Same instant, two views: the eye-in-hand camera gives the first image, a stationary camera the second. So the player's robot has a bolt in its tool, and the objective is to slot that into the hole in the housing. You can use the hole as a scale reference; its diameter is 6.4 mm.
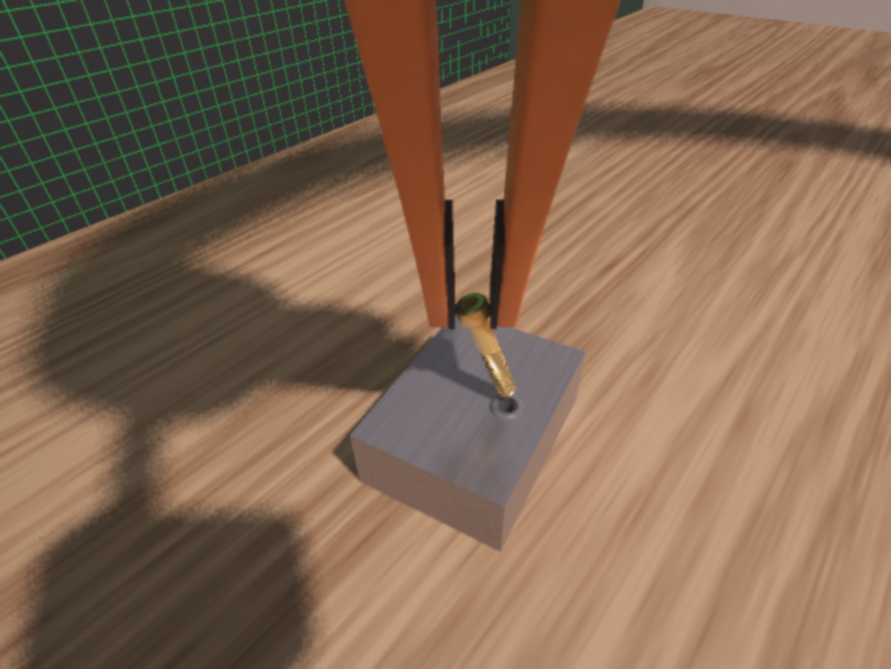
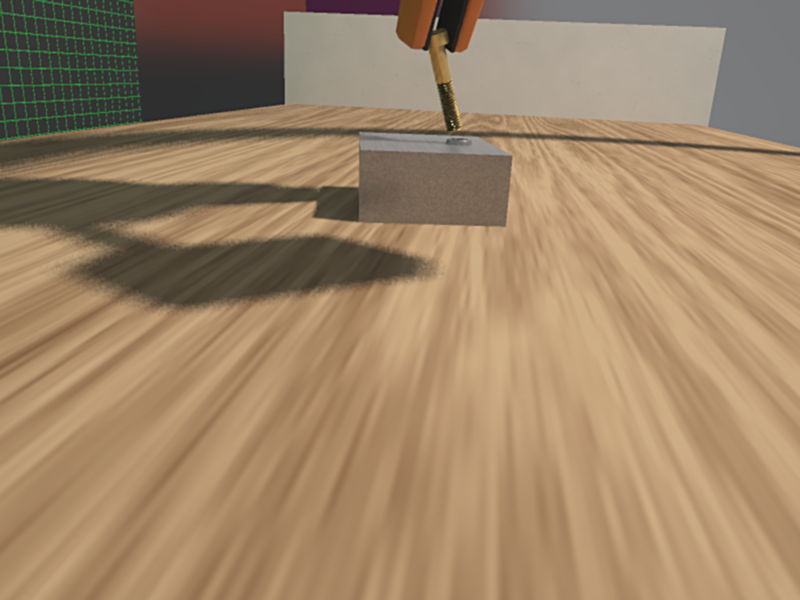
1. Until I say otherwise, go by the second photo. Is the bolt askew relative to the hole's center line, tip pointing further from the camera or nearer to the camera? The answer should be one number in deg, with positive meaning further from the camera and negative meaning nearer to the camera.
11

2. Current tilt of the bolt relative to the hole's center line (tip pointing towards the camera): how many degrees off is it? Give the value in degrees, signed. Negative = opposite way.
-11

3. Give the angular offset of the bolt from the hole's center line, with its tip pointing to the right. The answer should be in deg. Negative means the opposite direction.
16

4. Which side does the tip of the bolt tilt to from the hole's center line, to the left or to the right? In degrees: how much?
right, 16°

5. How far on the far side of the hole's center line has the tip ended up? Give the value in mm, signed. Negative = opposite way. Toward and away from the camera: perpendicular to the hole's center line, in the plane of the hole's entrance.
2.6

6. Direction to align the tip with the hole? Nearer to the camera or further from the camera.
nearer
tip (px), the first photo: [506, 389]
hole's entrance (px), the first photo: [507, 404]
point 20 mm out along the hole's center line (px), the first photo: [511, 356]
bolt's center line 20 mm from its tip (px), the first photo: [486, 342]
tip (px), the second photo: [454, 130]
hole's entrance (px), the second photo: [459, 139]
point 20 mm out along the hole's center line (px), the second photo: [463, 81]
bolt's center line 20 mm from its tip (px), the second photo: [442, 75]
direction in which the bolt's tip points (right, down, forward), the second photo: [0.25, 0.86, 0.46]
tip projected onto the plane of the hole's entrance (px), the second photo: [453, 138]
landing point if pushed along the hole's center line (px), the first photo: [506, 396]

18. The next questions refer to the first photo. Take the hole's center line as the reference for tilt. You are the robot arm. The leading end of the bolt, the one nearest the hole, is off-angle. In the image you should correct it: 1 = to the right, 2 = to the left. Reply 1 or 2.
2
